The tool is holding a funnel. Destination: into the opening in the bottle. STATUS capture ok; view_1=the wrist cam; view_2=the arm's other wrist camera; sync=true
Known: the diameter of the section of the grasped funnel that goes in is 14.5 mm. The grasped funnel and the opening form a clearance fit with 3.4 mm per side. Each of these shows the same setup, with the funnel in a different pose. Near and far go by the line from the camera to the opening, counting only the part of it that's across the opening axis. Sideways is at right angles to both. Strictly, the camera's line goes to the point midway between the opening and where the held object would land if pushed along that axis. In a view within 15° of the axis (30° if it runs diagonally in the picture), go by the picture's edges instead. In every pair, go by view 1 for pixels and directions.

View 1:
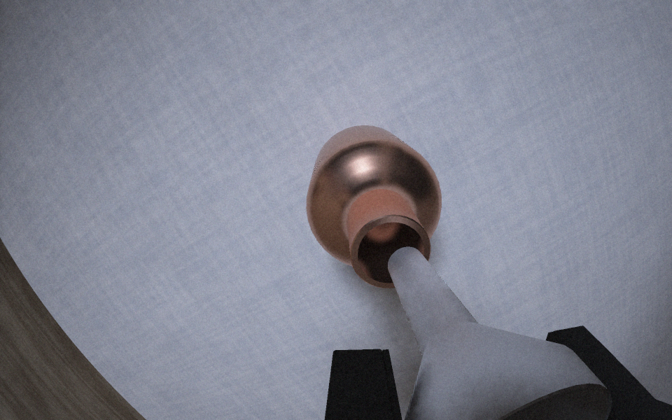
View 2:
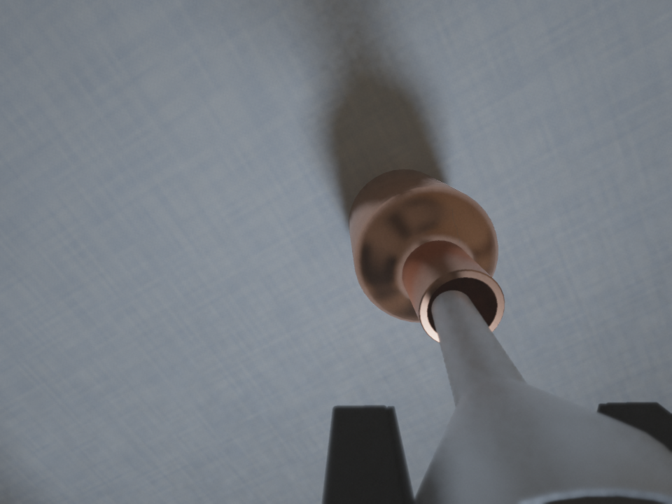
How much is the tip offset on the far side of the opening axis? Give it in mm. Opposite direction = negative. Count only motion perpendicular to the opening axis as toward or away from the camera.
3.5
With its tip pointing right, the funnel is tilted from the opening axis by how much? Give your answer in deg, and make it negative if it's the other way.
-4.8
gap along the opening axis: 3.1 mm

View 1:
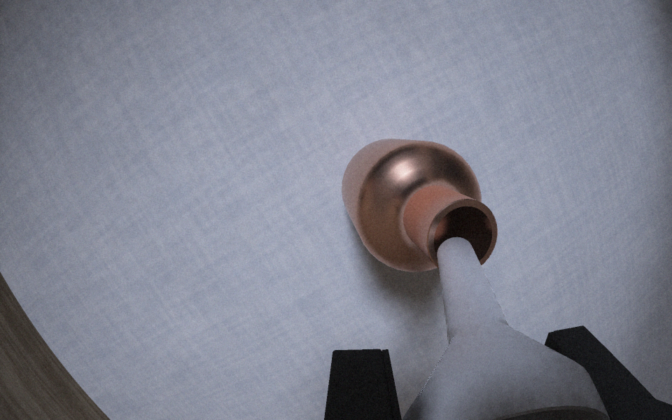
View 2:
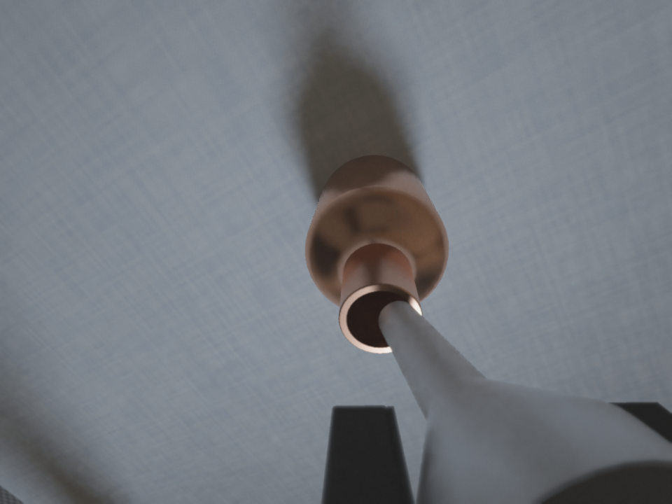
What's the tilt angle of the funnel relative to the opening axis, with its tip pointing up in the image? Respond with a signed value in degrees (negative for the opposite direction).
10.5
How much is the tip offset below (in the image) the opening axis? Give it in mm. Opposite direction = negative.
3.6
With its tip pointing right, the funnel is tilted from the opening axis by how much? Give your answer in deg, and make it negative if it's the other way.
12.1
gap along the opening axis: 4.3 mm

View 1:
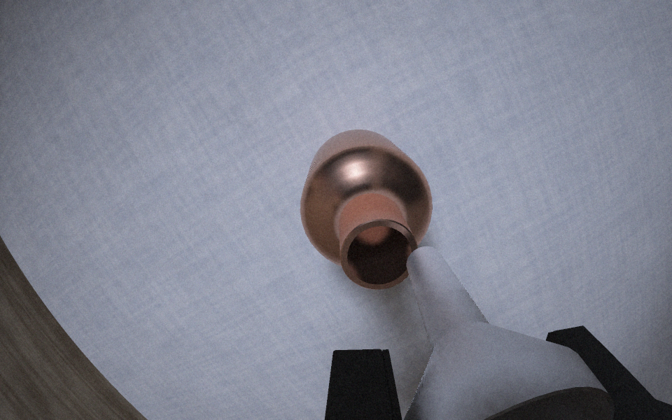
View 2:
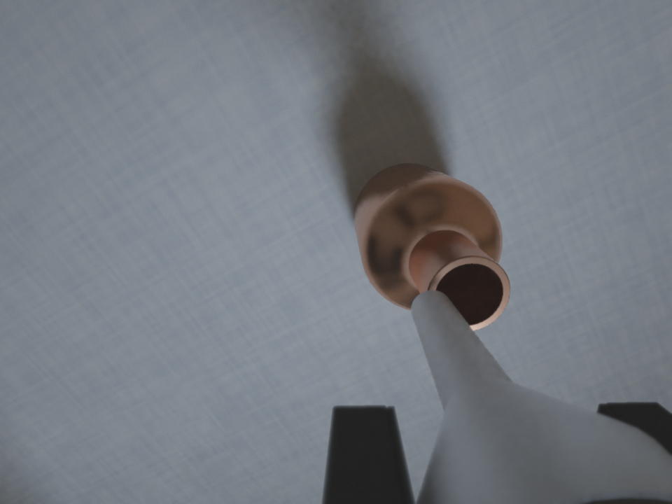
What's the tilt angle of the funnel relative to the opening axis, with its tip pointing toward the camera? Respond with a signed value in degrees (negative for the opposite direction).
0.0
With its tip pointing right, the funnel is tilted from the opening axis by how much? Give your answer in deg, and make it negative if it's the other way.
0.0
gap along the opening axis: 7.0 mm

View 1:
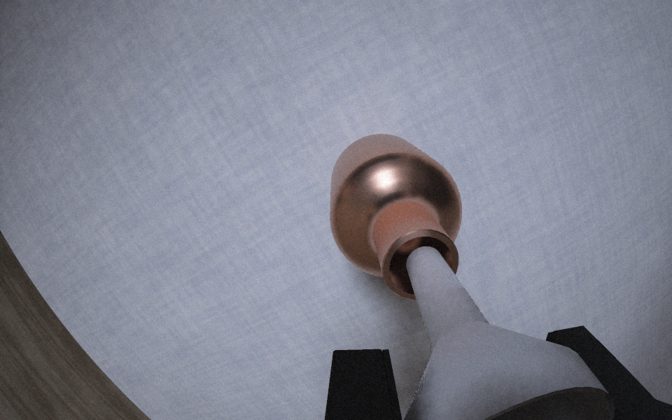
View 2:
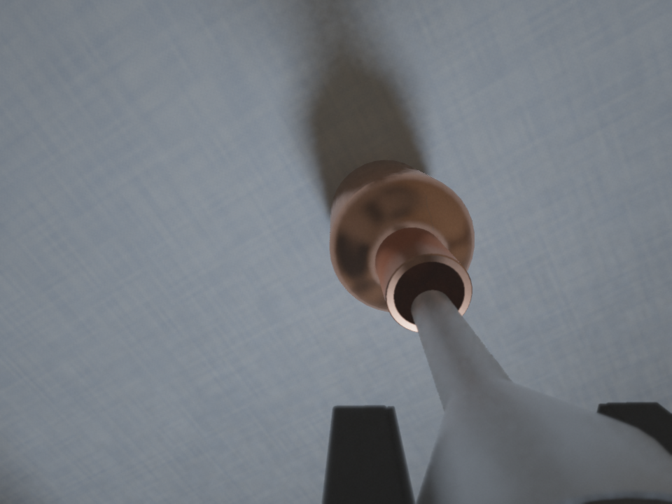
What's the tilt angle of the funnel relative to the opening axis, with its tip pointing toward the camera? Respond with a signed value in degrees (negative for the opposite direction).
0.0
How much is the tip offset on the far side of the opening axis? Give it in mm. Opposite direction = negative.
-2.5
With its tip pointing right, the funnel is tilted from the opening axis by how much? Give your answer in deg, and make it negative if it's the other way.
-0.1
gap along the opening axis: 3.0 mm

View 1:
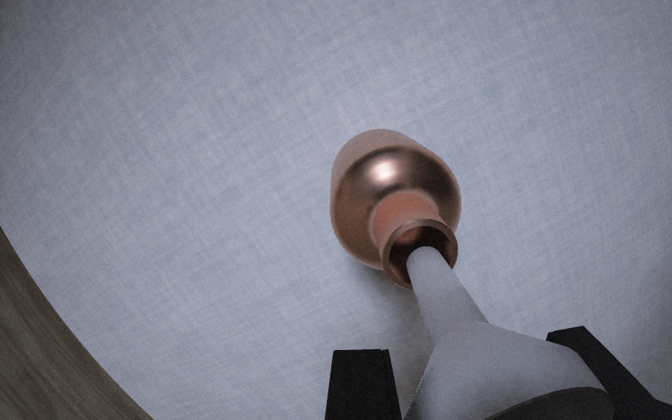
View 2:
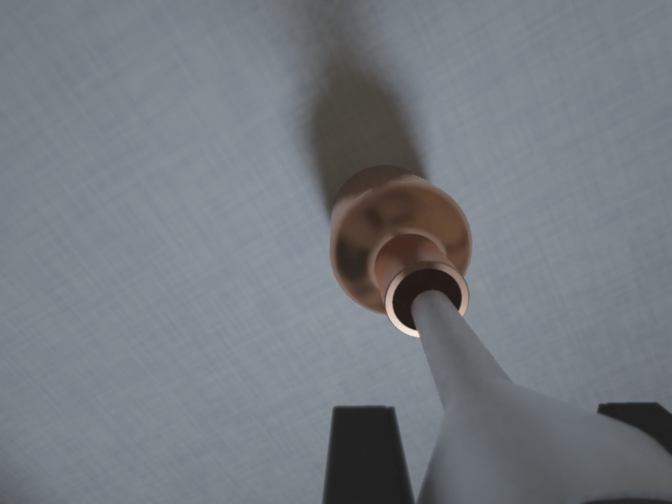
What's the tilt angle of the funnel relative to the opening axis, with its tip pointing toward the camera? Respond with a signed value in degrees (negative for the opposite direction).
0.0
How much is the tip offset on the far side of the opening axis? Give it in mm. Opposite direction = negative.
0.0
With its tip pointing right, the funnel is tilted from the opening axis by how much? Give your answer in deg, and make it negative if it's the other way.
0.0
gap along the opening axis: 4.9 mm
